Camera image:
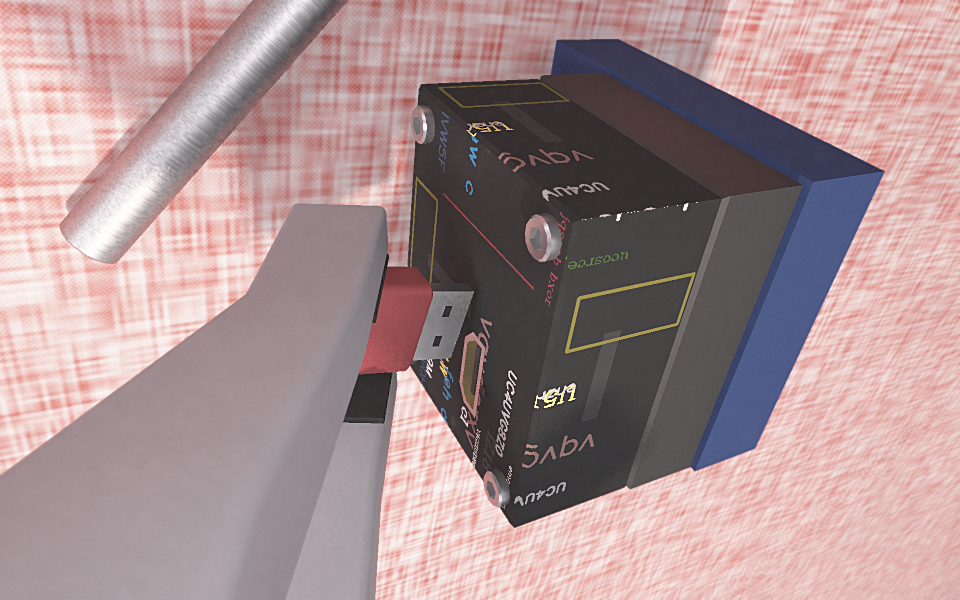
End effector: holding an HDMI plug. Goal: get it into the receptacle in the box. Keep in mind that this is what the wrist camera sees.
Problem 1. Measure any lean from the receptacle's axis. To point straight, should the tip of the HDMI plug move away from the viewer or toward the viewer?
toward
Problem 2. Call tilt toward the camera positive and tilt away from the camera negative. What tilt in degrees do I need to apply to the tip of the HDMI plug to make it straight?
+9.9°
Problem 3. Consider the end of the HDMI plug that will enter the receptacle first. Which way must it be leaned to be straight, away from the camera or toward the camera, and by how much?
Toward the camera, 9.9°
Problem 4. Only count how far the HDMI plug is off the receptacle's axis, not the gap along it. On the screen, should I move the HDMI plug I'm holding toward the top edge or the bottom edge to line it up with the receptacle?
bottom
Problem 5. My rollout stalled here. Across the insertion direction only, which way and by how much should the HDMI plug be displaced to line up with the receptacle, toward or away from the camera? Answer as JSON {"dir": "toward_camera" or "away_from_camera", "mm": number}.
{"dir": "away_from_camera", "mm": 5.7}
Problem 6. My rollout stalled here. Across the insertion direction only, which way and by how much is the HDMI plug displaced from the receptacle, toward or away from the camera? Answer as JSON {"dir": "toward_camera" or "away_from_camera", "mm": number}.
{"dir": "toward_camera", "mm": 5.7}
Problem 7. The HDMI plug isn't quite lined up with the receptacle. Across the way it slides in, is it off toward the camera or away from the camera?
toward
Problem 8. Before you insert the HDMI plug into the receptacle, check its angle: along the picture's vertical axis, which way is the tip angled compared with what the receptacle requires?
Down
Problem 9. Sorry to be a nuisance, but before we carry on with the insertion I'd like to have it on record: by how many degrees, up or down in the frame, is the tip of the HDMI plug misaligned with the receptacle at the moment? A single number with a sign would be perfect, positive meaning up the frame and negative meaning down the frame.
-8.2°
